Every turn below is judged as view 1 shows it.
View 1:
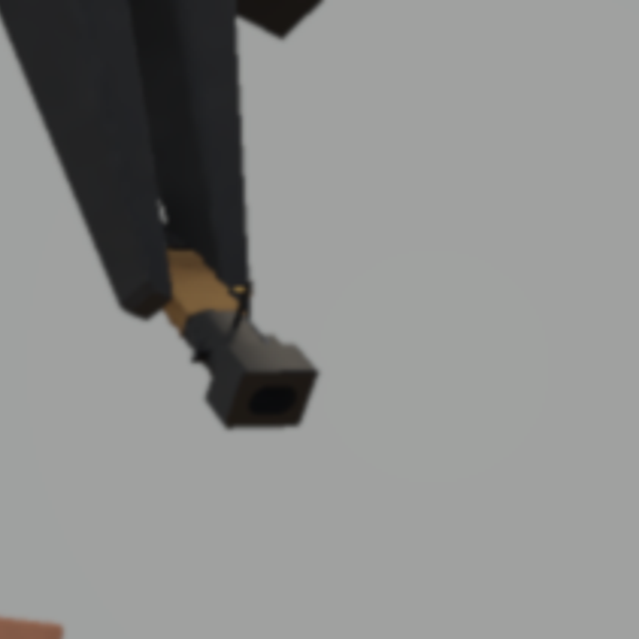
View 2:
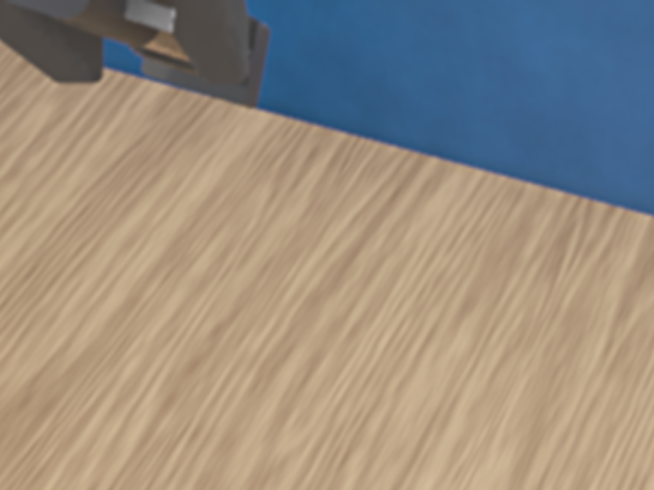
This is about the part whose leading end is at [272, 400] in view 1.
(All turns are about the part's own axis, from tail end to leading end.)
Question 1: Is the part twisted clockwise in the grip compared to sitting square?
no
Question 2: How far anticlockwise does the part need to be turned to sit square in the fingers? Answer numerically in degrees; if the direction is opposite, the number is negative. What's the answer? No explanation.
-16.6
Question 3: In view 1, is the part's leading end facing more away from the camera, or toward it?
toward
